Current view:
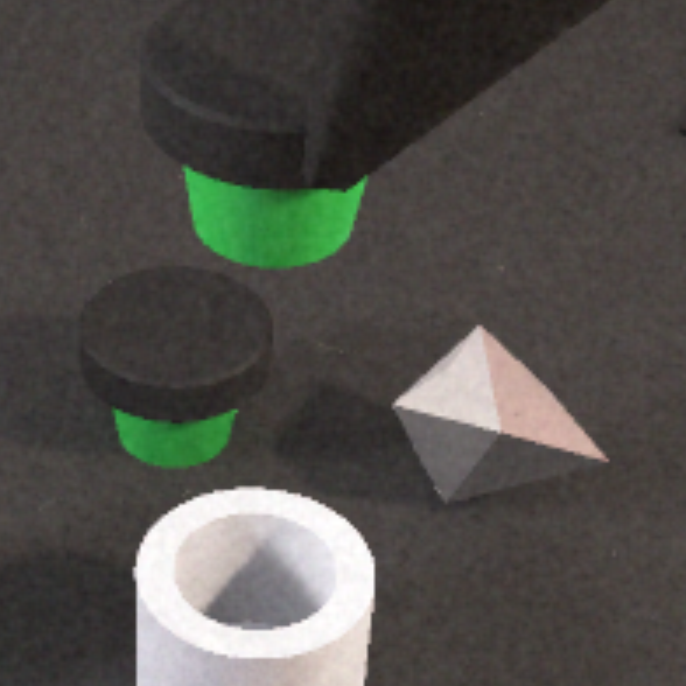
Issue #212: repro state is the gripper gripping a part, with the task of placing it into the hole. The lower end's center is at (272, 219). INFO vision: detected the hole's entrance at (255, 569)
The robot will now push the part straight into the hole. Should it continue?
Yes. It's lined up and straight, so guide it straight in.

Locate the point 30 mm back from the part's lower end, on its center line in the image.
(281, 48)

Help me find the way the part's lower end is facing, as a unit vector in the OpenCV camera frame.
[0.01, 0.73, 0.68]

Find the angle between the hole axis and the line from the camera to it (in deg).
45°

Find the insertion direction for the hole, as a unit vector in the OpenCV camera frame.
[0.01, 0.74, 0.67]

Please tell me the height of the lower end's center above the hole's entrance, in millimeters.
76.0 mm

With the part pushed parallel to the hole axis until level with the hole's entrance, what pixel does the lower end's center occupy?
(254, 569)

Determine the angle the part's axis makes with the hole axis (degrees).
0°
